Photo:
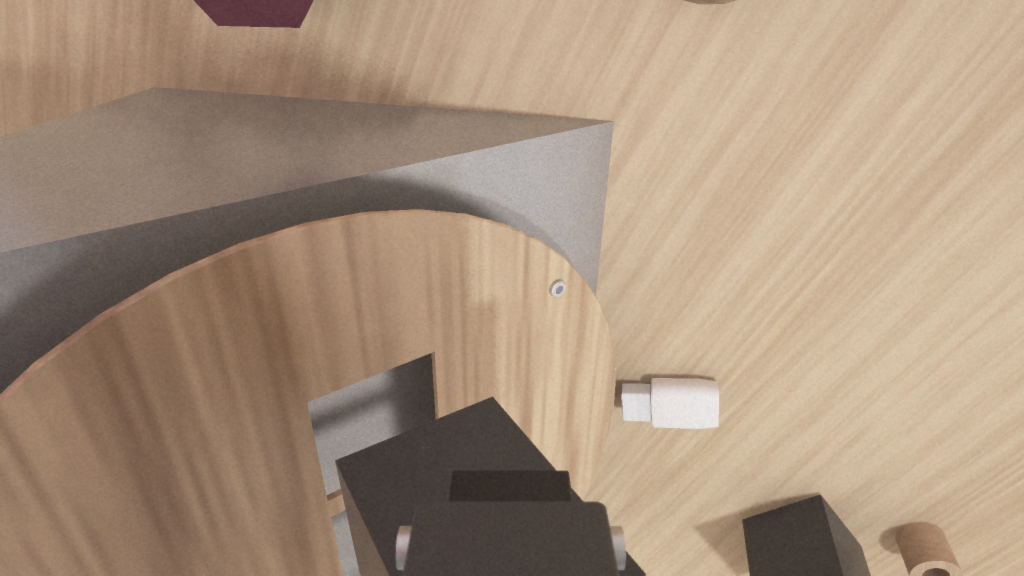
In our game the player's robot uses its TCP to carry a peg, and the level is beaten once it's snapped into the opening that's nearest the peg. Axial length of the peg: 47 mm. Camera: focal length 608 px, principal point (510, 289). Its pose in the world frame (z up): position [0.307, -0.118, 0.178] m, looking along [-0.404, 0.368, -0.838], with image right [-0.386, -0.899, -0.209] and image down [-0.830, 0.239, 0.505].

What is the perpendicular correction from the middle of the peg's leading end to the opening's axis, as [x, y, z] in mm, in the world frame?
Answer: [-10.2, 1.8, -2.9]
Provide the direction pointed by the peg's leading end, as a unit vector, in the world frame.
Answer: [0.28, 0.63, -0.73]
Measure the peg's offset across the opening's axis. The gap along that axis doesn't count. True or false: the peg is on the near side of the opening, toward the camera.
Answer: True
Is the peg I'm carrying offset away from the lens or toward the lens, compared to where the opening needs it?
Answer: It's offset toward the lens.
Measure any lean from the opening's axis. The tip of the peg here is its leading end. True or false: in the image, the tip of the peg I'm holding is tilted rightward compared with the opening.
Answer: True
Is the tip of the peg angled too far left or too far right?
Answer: Too far right
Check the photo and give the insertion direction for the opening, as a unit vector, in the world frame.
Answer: [0.31, 0.68, -0.67]
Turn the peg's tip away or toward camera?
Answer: toward
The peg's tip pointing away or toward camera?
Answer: away
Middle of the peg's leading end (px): (422, 480)
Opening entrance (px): (381, 426)
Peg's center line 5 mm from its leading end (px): (433, 497)
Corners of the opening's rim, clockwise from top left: (307, 402), (434, 351), (440, 445), (327, 501)
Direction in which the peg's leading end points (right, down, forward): [-0.52, -0.45, 0.73]
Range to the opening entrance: 15.8 cm
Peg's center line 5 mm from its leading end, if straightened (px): (435, 496)
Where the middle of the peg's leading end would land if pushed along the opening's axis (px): (362, 401)
